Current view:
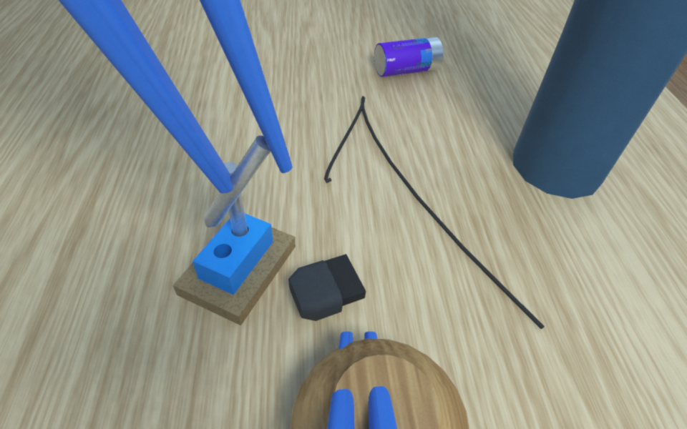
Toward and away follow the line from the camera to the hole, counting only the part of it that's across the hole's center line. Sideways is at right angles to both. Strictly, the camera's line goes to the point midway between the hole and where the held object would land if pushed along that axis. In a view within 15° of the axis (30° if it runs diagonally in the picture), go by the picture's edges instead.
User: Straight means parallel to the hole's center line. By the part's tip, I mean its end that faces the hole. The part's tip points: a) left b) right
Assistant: a
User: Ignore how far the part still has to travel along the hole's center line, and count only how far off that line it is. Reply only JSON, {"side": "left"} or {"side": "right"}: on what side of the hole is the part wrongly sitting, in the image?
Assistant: {"side": "left"}
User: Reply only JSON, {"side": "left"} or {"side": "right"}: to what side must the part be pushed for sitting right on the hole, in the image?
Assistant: {"side": "right"}
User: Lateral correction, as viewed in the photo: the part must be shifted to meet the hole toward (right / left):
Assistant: Right
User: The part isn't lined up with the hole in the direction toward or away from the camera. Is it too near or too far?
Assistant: Too far
